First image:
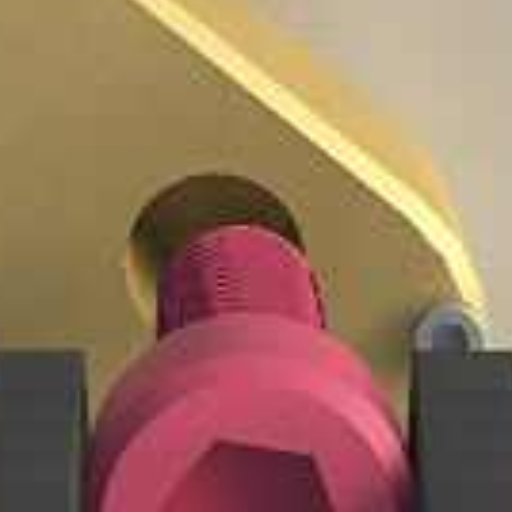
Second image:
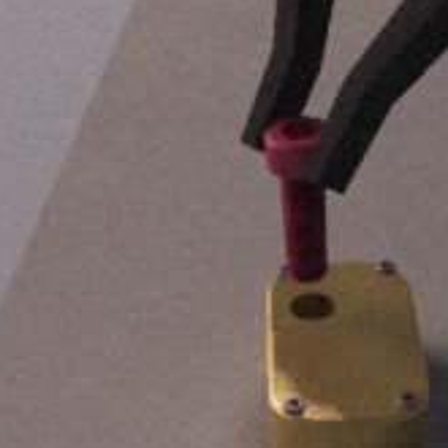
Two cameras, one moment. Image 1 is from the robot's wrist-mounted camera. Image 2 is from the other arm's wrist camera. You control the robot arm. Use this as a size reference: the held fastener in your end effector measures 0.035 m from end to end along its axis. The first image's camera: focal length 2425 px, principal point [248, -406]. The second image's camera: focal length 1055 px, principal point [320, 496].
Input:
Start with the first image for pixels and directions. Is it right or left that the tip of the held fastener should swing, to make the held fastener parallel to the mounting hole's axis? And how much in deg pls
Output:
right, 1 deg
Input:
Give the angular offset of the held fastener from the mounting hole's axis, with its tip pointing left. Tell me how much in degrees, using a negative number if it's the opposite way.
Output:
1
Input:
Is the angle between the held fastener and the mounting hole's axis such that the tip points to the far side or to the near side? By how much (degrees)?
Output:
far side, 1 deg
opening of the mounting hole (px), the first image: [215, 263]
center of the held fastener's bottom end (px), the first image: [239, 304]
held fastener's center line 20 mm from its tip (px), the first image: [244, 417]
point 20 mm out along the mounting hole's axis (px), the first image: [211, 366]
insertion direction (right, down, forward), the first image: [0.00, -0.01, 1.00]
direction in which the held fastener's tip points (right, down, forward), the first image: [-0.02, 0.00, 1.00]
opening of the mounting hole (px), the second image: [312, 306]
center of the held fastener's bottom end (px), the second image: [307, 272]
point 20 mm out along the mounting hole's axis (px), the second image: [310, 233]
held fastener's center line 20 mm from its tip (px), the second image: [303, 196]
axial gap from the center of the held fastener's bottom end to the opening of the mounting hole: 9 mm
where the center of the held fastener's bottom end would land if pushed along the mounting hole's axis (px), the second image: [308, 303]
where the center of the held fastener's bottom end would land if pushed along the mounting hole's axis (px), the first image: [239, 262]
